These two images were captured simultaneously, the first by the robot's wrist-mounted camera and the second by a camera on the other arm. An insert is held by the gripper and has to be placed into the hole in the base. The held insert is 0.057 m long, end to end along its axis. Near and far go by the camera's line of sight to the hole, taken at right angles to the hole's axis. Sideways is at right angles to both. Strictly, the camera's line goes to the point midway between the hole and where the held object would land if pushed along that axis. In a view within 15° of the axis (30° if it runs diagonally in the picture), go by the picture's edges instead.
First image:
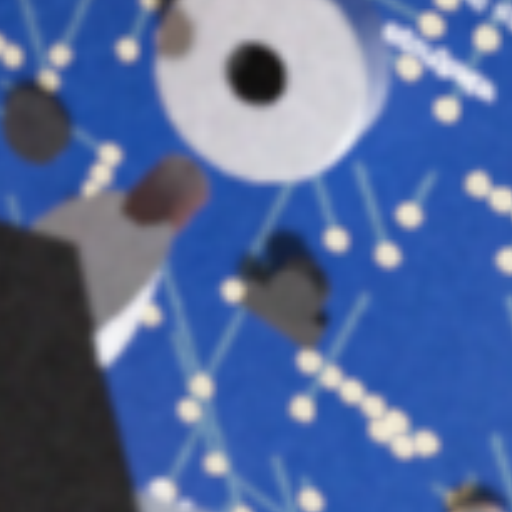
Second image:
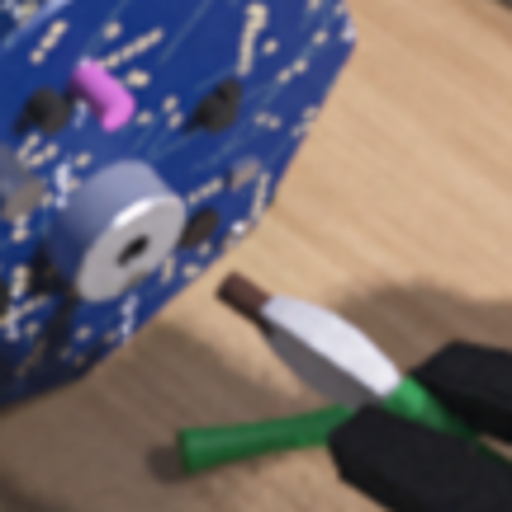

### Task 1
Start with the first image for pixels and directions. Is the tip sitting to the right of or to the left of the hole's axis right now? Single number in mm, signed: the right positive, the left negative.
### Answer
-1.8

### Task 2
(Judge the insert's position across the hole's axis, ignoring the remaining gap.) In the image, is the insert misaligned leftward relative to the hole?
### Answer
Yes

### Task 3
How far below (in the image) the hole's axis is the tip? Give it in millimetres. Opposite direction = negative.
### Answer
6.1

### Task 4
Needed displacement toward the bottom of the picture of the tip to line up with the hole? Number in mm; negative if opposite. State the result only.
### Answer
-6.1

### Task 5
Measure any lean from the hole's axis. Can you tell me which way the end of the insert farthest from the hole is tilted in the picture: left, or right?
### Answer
Left

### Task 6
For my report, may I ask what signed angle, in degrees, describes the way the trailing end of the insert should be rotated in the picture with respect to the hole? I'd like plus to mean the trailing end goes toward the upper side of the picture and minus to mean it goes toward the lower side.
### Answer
+11°

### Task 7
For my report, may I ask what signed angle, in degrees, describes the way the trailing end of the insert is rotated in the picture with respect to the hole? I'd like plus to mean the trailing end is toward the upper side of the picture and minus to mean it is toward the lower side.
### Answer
-11°

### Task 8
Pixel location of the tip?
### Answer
[182, 180]

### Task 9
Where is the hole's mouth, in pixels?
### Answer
[255, 73]

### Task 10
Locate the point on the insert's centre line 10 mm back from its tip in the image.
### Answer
[122, 240]

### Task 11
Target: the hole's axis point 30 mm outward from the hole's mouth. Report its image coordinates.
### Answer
[114, 175]

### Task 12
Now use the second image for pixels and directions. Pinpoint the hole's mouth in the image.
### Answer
[133, 251]

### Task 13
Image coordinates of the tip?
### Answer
[224, 283]

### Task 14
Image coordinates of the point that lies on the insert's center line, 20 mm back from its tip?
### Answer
[340, 364]

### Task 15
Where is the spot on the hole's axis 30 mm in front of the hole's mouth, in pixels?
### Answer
[271, 395]

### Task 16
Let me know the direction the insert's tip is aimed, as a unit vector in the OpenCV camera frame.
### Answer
[-0.74, -0.57, 0.35]

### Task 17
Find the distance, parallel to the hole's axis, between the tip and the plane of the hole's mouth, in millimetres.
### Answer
12.5 mm

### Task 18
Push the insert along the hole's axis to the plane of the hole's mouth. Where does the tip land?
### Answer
[168, 226]

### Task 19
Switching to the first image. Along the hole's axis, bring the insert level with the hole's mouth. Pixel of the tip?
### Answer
[235, 138]

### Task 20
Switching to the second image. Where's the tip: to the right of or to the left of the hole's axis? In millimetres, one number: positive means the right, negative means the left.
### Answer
6.0

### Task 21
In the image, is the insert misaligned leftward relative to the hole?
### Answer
No
